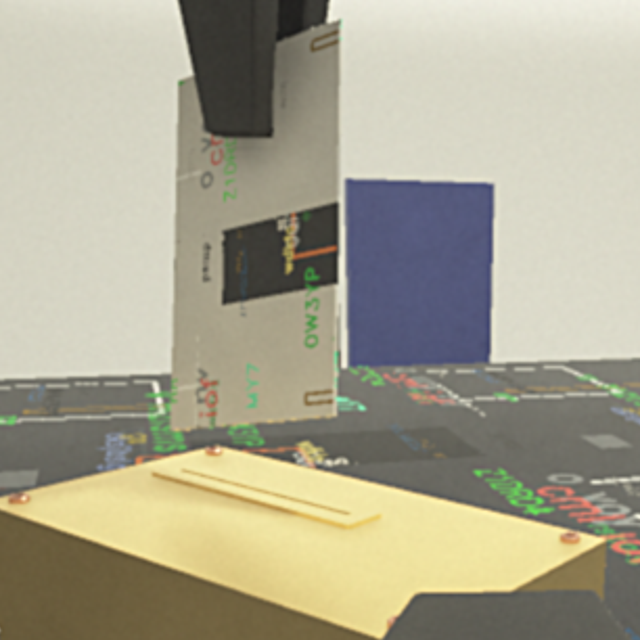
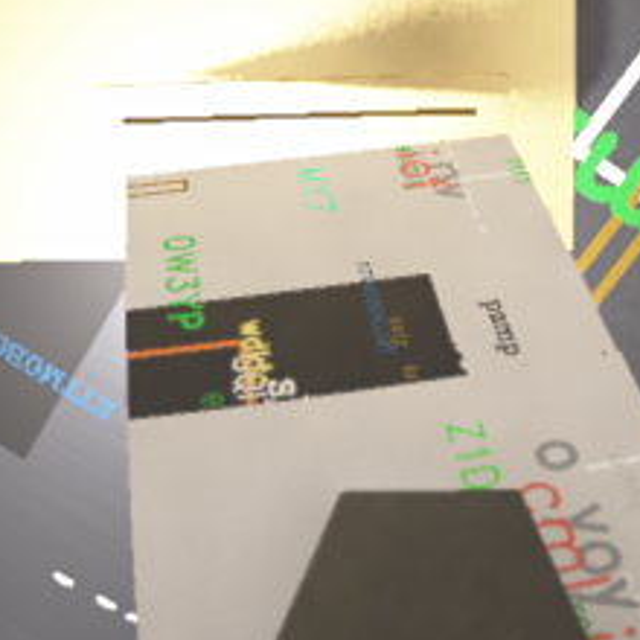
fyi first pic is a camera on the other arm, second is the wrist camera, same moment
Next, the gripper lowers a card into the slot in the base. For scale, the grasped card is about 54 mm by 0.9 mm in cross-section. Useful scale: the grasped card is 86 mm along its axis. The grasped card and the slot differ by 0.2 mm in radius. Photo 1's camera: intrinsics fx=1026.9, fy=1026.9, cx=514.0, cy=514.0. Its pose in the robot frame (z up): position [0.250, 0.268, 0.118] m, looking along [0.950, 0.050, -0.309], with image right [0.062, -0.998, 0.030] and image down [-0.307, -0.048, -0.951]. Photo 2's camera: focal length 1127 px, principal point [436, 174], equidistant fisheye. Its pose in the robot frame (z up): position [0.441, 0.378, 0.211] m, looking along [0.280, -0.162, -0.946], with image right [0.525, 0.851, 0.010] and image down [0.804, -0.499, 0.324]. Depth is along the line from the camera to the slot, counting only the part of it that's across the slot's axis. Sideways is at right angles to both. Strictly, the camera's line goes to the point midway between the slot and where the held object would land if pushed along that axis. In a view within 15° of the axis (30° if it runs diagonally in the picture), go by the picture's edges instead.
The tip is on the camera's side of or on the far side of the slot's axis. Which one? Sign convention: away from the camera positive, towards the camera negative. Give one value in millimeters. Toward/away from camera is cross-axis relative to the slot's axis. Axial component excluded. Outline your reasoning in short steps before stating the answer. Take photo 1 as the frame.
Photo 1: tip at [248, 423], slot at [260, 490]
Photo 2: tip at [319, 155], slot at [295, 115]
Let g be the gap along the axis, d the offset away from photo 1's camera, and s the offset to the right in photo 1
s ≈ -2.0 mm
In photo 1 it looks 15.2 mm out along the axis: 0.96 g + 0.29 d = 15.2
In photo 2 it looks 5.1 mm across the axis (right is positive): 0.95 d - 0.3 s = 5.1
Solving: g = 14.4 mm, d = 4.7 mm
So: 4.7
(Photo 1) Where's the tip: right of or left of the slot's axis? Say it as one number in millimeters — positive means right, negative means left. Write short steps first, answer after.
Tip at [248, 423], slot at [260, 490]
Gap along the axis ≈ 14.5 mm
Pushed straight in, it lands at [251, 485]
Its miss has a component of 8.9 px left
Scale that way ≈ 4.49 px/mm
Offset = 8.9 / 4.49 = 2.0 mm
So: -2.0
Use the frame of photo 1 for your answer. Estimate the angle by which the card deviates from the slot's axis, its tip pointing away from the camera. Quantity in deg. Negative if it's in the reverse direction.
-20
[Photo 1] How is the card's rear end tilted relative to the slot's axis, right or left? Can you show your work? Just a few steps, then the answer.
Tip at [248, 423]
50 mm back along its center line: [252, 206]
If it were straight, that would be at [236, 193]
The difference has a component of 15.9 px right
At about 4.69 px/mm, that's 15.9 / 4.69 = 3.4 mm
Its rear end leans asin(3.4 / 50) = 4° that way, so its tip points left
So: right
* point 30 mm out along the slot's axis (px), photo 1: [254, 359]
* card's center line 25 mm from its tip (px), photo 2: [348, 268]
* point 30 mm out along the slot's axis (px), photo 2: [269, 181]
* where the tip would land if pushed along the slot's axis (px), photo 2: [328, 125]
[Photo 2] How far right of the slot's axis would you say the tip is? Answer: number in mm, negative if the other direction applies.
5.1
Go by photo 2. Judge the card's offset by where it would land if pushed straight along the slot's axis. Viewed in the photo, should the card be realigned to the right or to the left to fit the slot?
Left
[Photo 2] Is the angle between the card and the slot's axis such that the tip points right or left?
left
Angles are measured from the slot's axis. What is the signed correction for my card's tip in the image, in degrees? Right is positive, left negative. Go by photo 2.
17°
